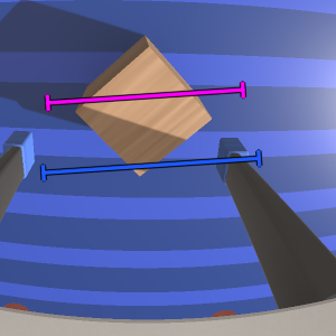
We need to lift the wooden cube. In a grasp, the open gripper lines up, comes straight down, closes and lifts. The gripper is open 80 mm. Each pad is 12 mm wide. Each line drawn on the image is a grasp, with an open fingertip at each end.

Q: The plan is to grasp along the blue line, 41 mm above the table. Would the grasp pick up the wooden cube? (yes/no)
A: no
